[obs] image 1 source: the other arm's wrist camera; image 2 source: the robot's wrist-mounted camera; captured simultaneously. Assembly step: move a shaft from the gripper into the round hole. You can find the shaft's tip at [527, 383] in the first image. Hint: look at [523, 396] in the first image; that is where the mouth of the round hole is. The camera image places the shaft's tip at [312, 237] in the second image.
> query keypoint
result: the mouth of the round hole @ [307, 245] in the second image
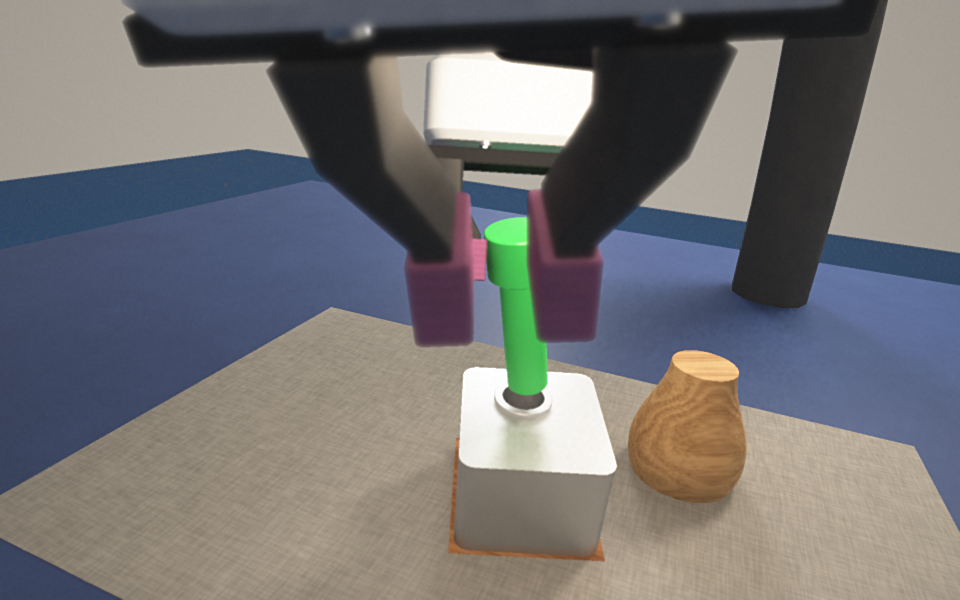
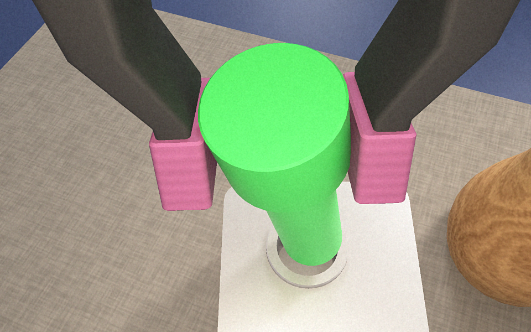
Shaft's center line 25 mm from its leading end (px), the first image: [524, 338]
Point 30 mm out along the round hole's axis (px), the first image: [530, 341]
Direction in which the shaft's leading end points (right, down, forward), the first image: [0.09, 0.87, 0.48]
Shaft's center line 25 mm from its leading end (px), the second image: [303, 208]
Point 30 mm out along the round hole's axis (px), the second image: [312, 208]
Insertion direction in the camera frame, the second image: [0.03, 0.48, 0.88]
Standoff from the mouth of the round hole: 7 mm
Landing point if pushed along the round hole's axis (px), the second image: [311, 245]
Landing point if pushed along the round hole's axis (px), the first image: [526, 396]
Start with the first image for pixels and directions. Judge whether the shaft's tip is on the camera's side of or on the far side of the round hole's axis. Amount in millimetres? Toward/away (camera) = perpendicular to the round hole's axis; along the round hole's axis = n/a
0 mm
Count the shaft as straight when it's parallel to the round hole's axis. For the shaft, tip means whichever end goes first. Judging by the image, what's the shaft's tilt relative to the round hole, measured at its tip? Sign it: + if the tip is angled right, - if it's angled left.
9°
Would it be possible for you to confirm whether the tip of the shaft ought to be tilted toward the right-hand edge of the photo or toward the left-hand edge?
It ought to be tilted toward the left-hand edge.
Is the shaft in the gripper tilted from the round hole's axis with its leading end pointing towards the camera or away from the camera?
Away
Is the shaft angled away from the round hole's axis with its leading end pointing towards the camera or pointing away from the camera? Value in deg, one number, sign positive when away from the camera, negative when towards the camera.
3
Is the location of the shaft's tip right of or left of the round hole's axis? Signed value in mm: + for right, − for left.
1
